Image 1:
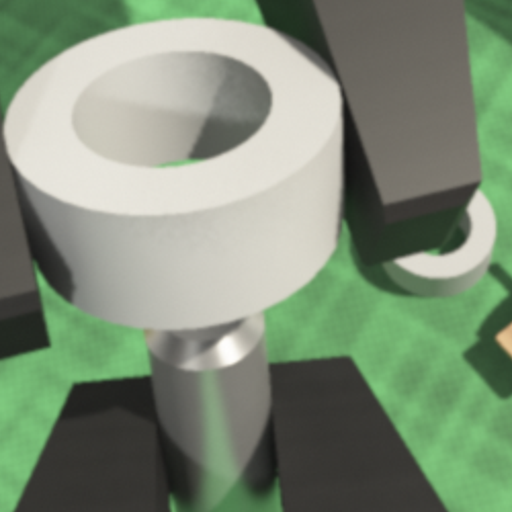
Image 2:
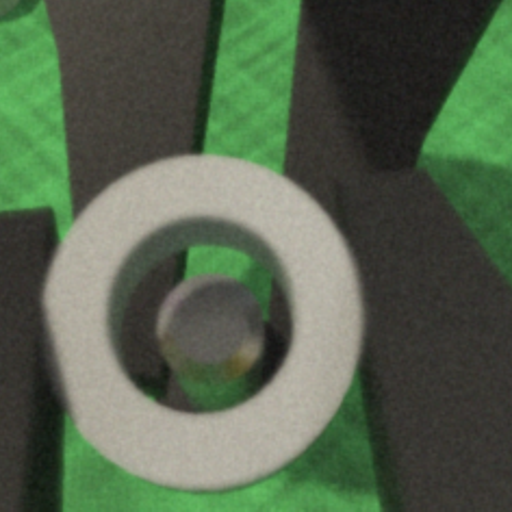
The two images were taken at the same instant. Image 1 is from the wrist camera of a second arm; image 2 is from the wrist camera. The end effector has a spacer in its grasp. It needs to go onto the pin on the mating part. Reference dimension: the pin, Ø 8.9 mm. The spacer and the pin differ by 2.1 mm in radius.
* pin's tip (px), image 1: (202, 309)
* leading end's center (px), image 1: (187, 217)
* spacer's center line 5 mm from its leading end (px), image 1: (179, 161)
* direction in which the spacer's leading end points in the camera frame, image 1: [0.08, 0.82, 0.57]
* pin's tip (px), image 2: (210, 325)
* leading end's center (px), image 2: (207, 333)
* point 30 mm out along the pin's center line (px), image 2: (188, 241)
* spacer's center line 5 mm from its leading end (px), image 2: (204, 322)
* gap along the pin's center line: 7.3 mm
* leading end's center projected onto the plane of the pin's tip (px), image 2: (211, 348)
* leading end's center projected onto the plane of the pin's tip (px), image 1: (196, 293)
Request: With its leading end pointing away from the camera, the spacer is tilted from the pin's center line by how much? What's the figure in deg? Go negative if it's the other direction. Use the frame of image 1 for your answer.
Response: 0
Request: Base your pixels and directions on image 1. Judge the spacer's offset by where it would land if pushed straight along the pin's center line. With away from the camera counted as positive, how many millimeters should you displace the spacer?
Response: -1.8 mm
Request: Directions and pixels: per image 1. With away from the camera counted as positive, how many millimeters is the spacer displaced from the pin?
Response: 1.8 mm
